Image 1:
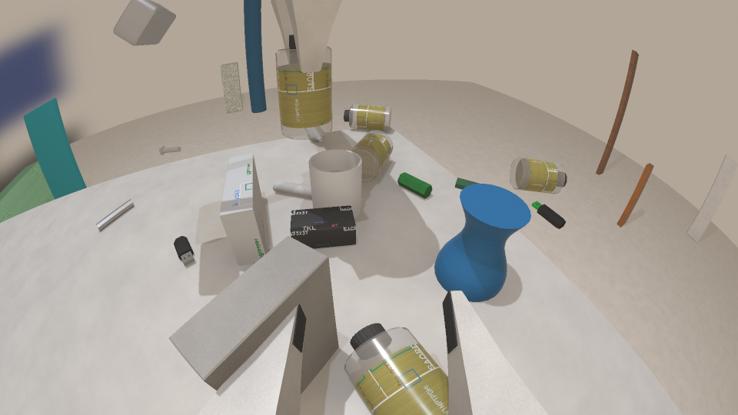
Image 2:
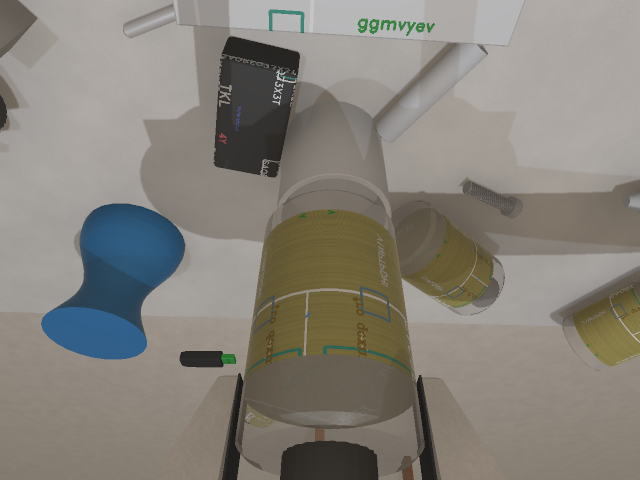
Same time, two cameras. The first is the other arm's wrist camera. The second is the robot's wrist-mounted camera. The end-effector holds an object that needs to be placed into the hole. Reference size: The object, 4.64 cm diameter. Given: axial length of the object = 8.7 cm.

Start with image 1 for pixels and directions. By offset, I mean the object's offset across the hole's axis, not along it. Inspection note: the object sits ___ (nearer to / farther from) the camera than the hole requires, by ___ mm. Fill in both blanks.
Nearer to, 9 mm

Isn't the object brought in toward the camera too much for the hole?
Yes

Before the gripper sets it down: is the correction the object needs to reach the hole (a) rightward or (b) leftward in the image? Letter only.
a

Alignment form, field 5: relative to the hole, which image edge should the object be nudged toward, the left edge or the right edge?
Right edge

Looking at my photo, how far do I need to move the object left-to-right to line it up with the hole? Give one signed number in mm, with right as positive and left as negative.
+25 mm
